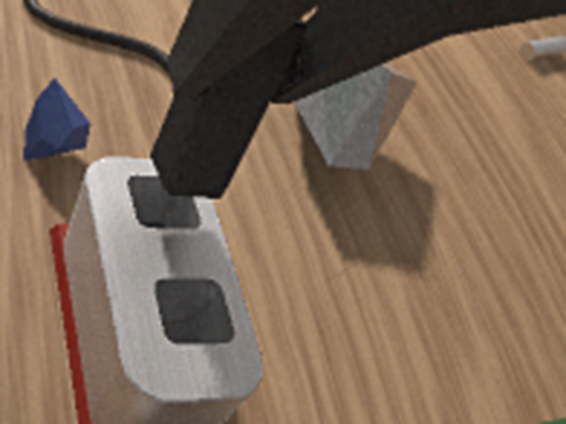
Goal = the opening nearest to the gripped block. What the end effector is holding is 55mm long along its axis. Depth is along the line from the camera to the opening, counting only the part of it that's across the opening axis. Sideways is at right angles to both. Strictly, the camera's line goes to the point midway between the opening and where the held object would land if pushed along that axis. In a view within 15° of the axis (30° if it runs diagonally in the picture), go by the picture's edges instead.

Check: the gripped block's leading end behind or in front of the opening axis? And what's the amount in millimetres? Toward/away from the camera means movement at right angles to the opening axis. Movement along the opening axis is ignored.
0 mm
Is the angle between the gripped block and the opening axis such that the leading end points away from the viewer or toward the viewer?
Toward
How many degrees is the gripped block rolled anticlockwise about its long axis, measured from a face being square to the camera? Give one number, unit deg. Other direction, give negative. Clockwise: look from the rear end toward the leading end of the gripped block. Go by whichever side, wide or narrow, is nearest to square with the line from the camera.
34
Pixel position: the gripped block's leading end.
[185, 176]
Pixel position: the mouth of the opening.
[164, 201]
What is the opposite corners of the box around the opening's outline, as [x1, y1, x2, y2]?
[124, 174, 204, 230]
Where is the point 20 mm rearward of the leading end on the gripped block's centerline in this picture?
[212, 118]
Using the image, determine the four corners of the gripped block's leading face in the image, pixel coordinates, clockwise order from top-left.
[150, 154], [202, 159], [221, 199], [167, 195]
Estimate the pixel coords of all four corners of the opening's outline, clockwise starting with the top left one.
[124, 174], [187, 177], [204, 230], [138, 228]
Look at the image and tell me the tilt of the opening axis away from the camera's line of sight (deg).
46
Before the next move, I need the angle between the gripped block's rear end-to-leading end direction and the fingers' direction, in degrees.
30
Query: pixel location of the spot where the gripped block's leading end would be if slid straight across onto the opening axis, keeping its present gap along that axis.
[178, 171]
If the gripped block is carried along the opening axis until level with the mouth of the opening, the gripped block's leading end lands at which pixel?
[171, 206]
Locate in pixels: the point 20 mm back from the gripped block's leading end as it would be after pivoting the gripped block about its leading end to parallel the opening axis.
[210, 122]
